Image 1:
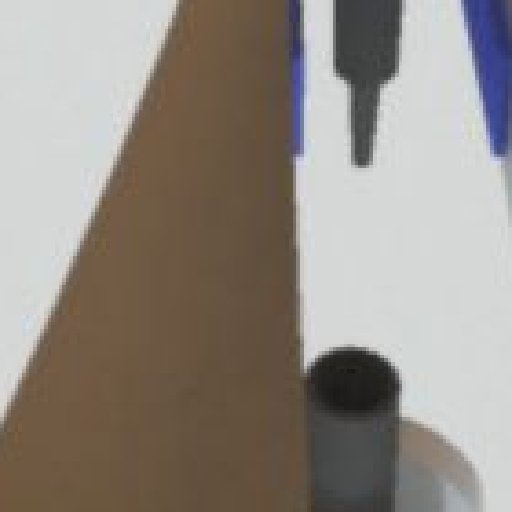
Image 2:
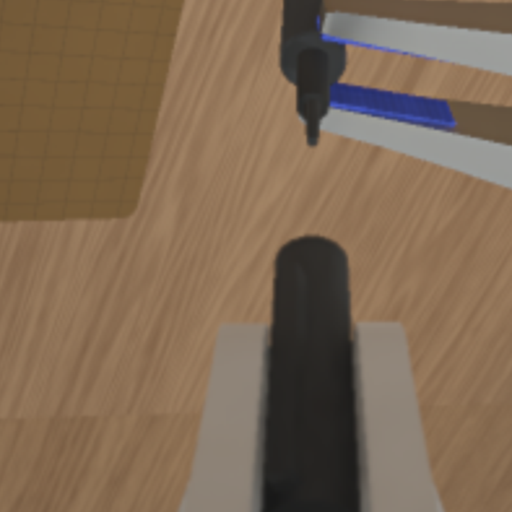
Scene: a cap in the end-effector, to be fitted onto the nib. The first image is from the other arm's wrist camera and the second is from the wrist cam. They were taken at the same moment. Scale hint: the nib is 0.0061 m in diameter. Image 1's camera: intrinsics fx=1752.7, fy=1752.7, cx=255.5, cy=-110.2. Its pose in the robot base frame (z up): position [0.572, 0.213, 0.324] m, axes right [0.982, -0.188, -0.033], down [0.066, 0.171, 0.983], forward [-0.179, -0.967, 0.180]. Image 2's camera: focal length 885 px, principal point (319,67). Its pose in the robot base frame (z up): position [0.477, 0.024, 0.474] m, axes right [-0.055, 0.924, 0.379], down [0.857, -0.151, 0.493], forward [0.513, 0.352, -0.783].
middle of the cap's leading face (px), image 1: (352,381)
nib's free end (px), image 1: (361,161)
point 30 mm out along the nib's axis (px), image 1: (351,400)
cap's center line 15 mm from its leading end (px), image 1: (348,486)
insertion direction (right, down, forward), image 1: [0.00, -0.84, -0.54]
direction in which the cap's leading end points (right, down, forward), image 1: [-0.01, -0.84, -0.54]
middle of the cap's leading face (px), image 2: (311,262)
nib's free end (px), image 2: (312,142)
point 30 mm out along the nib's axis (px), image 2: (312,276)
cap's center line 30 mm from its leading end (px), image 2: (311,474)
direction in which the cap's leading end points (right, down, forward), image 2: [-0.01, -0.48, 0.88]
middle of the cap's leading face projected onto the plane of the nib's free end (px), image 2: (312,142)
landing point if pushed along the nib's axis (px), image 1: (361,160)
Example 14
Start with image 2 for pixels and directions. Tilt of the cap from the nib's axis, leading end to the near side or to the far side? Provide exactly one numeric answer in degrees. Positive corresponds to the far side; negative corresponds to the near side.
0
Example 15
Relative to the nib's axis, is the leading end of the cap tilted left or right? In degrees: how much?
0°
